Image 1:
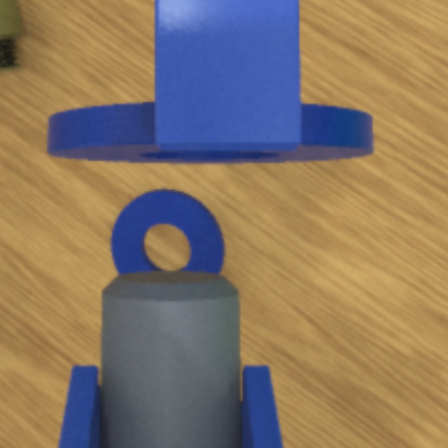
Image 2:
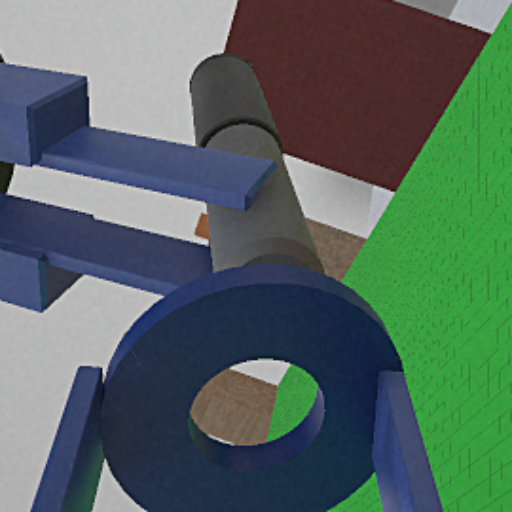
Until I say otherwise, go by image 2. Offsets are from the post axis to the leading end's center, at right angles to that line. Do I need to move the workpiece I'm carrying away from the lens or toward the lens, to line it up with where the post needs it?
I need to move it toward the lens.
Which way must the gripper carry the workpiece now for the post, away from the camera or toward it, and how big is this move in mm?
Toward the camera, 4.5 mm.
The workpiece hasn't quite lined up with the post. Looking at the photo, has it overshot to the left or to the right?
It has overshot to the left.
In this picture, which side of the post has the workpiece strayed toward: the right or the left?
It has strayed toward the left.
